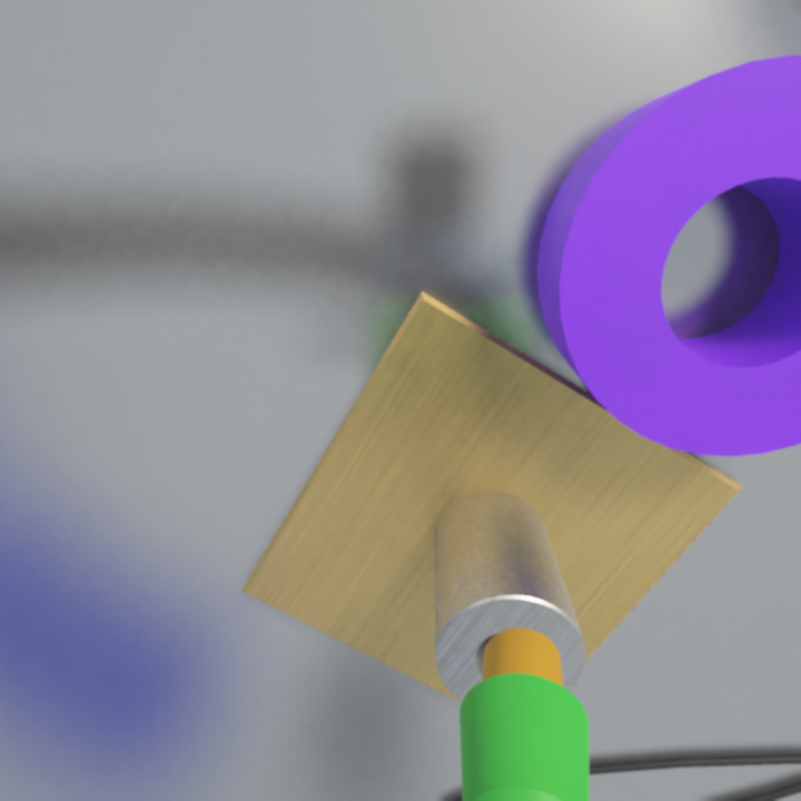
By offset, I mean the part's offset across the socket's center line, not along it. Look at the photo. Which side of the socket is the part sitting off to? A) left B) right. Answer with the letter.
B

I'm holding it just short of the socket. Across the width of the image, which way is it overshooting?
To the right.

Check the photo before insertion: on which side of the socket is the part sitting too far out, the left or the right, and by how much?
The right, 1.8 mm

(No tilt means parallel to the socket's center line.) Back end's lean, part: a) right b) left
b

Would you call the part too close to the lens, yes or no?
Yes

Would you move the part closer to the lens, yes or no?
No
